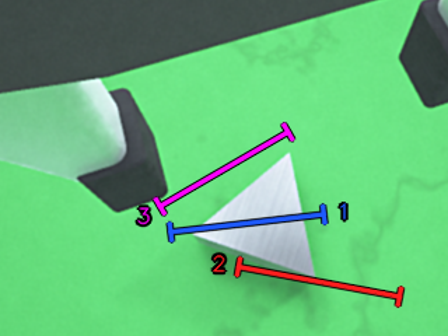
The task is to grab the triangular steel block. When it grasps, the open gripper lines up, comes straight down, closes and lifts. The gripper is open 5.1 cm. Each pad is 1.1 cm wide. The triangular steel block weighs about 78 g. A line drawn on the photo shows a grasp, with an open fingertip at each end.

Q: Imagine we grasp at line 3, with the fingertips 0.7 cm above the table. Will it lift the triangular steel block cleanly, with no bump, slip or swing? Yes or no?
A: No
